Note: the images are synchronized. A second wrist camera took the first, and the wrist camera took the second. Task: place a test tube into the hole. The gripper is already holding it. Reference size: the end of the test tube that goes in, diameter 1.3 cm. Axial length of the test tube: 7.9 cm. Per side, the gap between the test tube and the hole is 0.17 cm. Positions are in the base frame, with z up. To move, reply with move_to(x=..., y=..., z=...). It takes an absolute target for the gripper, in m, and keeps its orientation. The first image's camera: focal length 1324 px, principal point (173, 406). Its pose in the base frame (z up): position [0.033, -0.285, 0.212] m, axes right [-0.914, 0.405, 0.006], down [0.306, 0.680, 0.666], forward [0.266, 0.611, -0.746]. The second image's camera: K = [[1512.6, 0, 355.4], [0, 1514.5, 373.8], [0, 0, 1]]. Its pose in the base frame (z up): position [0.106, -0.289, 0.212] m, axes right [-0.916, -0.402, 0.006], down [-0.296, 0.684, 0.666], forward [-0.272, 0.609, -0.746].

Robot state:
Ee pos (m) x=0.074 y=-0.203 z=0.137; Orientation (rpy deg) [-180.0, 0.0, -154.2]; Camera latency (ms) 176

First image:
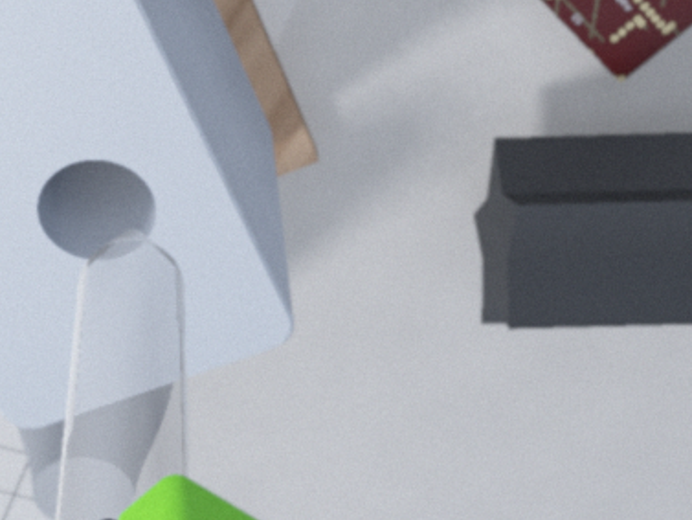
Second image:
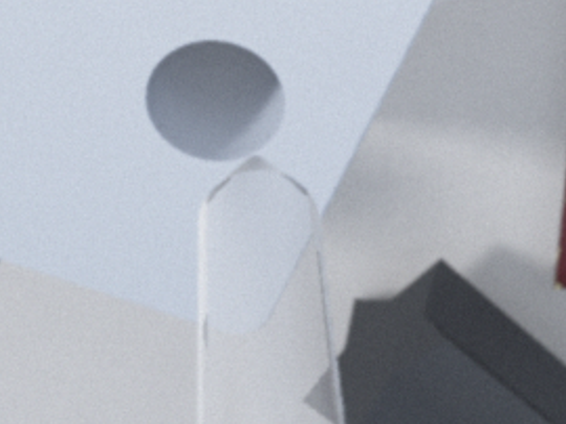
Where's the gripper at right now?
x=0.074 y=-0.203 z=0.137
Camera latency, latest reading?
176 ms
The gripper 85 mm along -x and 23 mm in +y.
move_to(x=-0.011, y=-0.180, z=0.137)
